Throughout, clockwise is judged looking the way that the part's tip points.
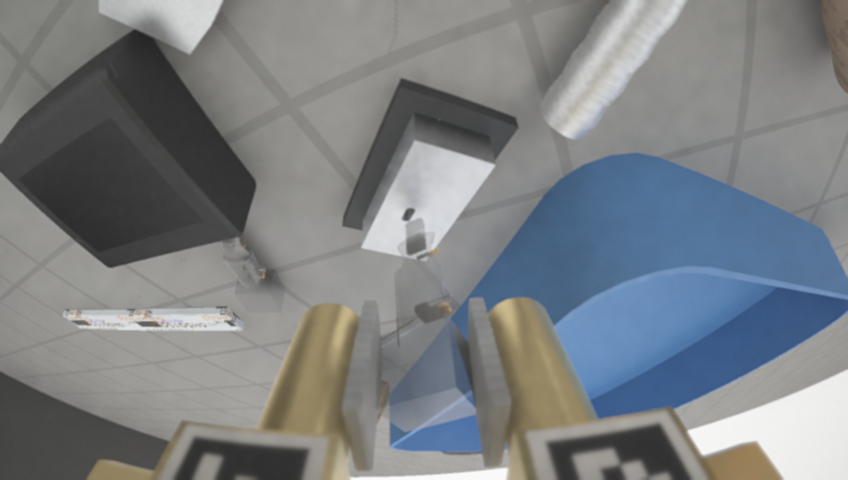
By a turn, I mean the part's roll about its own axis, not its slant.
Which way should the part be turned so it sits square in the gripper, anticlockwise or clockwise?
Clockwise
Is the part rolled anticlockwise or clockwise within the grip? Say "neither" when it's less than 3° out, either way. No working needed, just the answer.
Anticlockwise
